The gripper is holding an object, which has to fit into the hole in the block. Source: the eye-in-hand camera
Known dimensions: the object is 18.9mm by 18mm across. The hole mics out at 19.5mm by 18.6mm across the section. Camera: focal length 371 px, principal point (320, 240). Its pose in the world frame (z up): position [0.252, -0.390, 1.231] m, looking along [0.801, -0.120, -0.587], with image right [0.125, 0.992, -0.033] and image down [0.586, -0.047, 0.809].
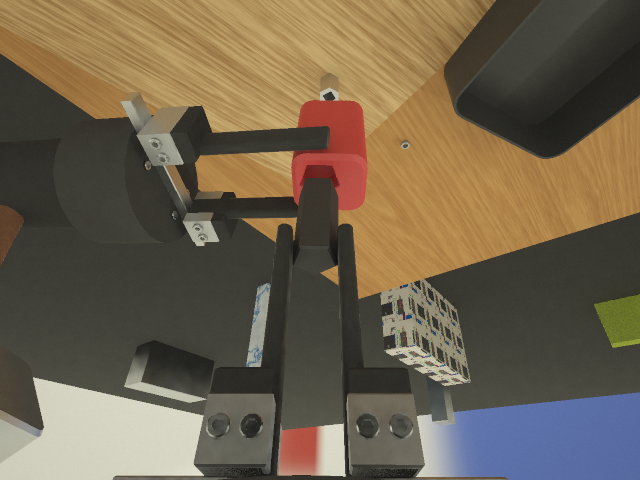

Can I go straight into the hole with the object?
Yes. It's lined up and straight, so slide it straight in.
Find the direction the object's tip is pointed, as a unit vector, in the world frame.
[0.13, -0.01, -0.99]
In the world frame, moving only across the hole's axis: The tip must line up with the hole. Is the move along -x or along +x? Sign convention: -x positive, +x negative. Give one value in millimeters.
0
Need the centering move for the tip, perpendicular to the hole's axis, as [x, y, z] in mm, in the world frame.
[0.1, 0.0, 0.0]
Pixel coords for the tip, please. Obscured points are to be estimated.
(318, 190)
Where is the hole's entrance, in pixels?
(319, 180)
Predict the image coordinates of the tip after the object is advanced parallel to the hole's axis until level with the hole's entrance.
(319, 180)
